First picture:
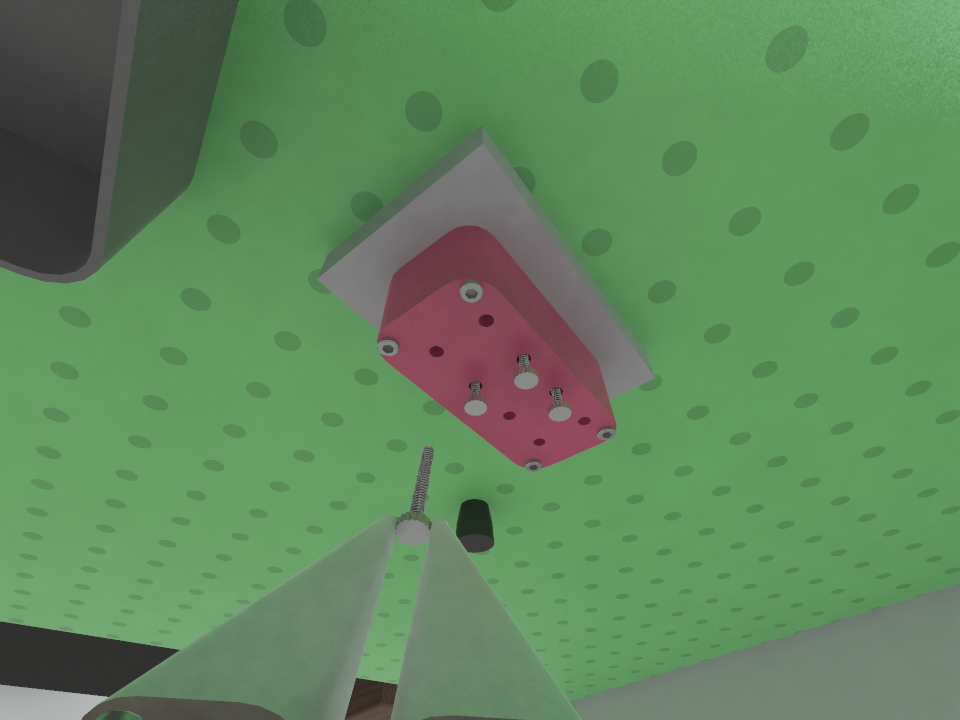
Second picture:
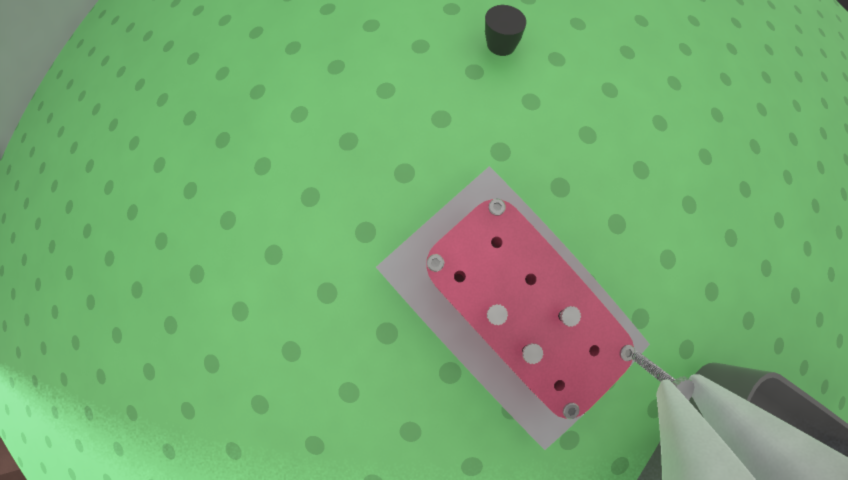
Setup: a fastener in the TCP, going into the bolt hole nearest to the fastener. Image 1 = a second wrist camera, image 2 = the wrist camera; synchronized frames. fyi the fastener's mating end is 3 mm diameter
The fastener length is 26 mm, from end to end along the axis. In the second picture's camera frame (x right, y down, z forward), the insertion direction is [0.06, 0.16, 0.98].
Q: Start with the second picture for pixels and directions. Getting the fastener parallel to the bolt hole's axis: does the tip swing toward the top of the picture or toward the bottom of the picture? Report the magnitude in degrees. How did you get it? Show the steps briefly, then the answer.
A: Tip at (635, 355)
20 mm back along its center line: (670, 382)
If it were straight, that would be at (669, 363)
The difference has a component of 18.6 px toward the bottom of the picture
At about 3.95 px/mm, that's 18.6 / 3.95 = 4.7 mm
Its rear end leans asin(4.7 / 20) = 14° that way, so its tip points toward the top of the picture
So: 14° down
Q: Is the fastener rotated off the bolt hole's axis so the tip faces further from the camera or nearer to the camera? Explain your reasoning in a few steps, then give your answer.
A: Tip at (635, 355)
20 mm back along its center line: (670, 382)
If it were straight, that would be at (669, 363)
The difference has a component of 8.0 px further from the camera
At about 3.04 px/mm, that's 8.0 / 3.04 = 2.6 mm
Its rear end leans asin(2.6 / 20) = 7° that way, so its tip points nearer to the camera
So: Nearer
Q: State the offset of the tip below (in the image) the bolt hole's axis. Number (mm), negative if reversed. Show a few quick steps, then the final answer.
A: Tip at (635, 355), bolt hole at (594, 350)
Gap along the axis ≈ 34.4 mm
Pushed straight in, it lands at (594, 345)
Its miss has a component of 5.2 px toward the top of the picture
Scale that way ≈ 2.64 px/mm
Offset = 5.2 / 2.64 = 2.0 mm
So: -2.0
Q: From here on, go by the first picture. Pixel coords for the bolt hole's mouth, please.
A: (436, 351)
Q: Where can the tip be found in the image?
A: (428, 450)
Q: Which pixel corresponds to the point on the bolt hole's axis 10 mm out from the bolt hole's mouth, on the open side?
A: (434, 375)
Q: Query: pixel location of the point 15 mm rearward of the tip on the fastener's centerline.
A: (420, 492)
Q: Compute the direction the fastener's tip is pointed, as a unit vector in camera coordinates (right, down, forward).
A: [0.01, -0.46, 0.89]
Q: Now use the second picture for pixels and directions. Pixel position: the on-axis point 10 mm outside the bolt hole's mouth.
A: (604, 353)
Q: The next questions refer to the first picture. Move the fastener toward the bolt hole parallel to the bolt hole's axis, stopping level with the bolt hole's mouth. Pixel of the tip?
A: (436, 356)
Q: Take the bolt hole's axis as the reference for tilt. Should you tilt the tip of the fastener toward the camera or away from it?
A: toward
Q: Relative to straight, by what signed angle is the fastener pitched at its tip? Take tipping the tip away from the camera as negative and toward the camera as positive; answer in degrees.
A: -15°
